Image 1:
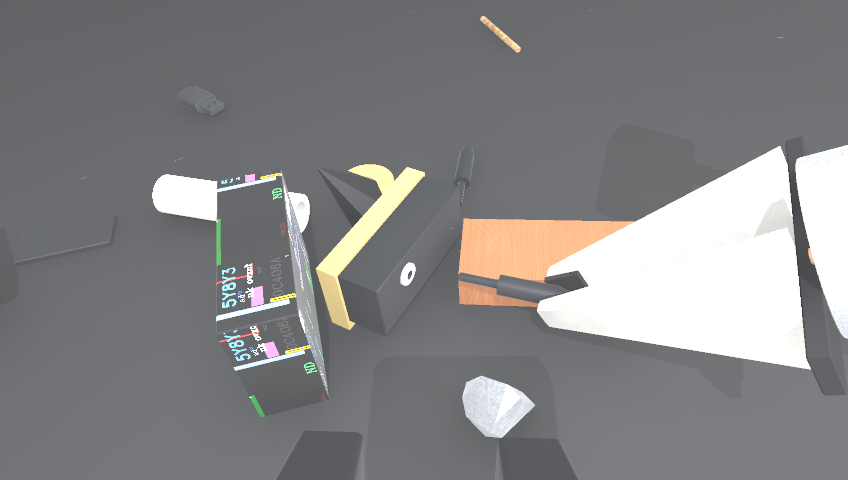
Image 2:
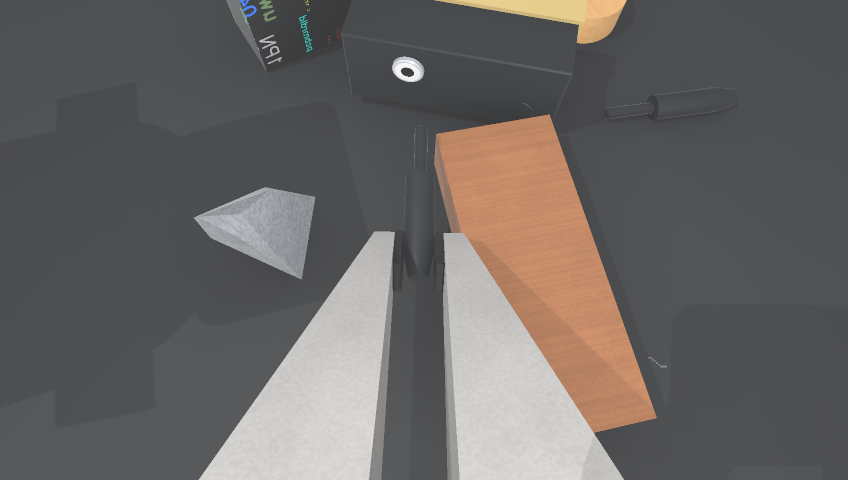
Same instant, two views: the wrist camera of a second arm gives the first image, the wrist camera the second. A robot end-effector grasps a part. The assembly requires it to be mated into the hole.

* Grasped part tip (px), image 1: (459, 276)
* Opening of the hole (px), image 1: (409, 274)
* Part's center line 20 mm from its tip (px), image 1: (503, 285)
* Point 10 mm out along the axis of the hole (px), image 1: (429, 282)
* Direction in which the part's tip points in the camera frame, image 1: [-0.94, -0.18, 0.28]
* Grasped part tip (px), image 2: (421, 127)
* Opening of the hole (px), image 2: (407, 72)
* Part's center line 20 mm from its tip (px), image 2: (420, 184)
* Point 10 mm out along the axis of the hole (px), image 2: (400, 96)
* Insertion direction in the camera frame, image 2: [0.20, -0.91, 0.37]
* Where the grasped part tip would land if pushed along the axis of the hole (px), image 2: (433, 76)
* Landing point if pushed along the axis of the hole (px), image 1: (419, 261)
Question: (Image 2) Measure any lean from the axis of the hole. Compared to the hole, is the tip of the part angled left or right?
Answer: Left.
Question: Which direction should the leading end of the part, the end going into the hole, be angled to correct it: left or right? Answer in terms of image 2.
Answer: right
